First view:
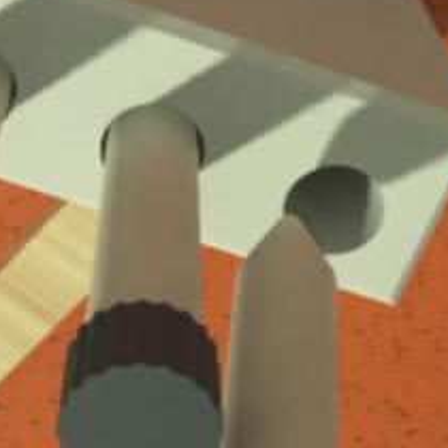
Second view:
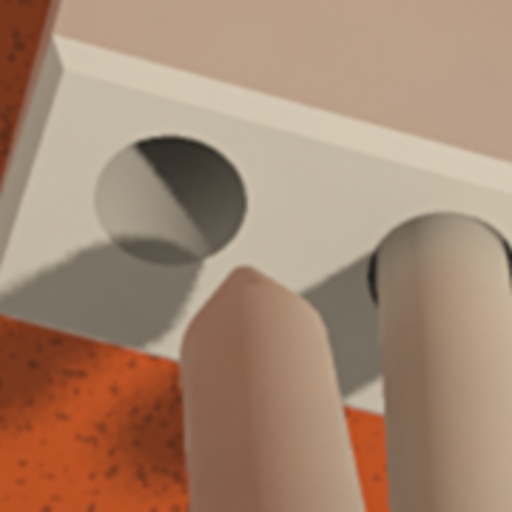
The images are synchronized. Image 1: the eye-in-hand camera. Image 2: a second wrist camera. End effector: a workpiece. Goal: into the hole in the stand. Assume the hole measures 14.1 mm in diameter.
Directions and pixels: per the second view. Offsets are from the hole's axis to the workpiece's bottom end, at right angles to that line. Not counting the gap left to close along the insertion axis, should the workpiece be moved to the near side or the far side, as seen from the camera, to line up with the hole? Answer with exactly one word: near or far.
near
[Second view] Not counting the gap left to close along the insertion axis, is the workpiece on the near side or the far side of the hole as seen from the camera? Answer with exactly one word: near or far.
far
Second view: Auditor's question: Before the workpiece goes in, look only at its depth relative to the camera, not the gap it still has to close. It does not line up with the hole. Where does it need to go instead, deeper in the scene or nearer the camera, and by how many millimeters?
Nearer the camera, 2.0 mm
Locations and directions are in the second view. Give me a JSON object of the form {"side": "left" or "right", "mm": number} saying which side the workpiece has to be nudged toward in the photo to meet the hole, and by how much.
{"side": "left", "mm": 7.2}
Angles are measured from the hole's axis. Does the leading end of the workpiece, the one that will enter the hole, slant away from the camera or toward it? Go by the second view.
away
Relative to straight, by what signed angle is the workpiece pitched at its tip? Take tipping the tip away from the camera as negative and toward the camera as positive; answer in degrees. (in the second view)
-8°
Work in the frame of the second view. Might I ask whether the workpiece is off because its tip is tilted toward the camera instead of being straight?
No
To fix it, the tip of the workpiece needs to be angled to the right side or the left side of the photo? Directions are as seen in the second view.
It needs to be angled to the right side.
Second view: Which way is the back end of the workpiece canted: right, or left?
It's canted right.
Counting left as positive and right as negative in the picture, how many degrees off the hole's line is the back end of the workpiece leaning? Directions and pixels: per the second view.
-6°
